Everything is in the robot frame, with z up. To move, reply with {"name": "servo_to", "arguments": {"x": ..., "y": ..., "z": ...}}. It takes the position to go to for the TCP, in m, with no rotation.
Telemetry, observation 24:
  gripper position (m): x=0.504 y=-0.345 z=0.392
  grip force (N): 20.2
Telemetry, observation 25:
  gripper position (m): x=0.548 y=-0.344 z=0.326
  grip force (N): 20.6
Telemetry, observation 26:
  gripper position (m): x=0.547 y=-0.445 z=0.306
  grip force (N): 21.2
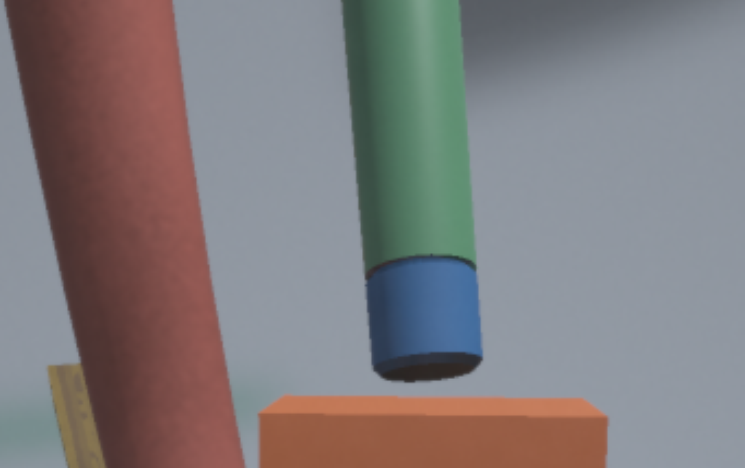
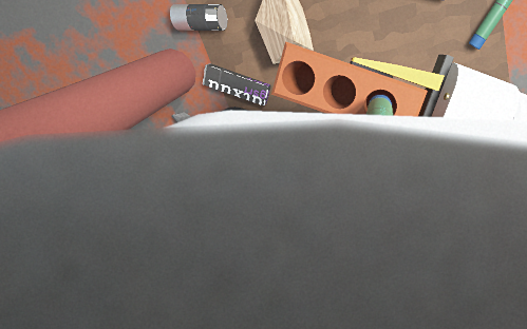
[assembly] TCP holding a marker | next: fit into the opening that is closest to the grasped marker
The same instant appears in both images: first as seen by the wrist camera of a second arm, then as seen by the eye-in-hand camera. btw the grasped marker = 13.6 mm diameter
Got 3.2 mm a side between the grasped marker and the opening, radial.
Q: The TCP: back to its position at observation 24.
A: {"name": "servo_to", "arguments": {"x": 0.504, "y": -0.345, "z": 0.392}}
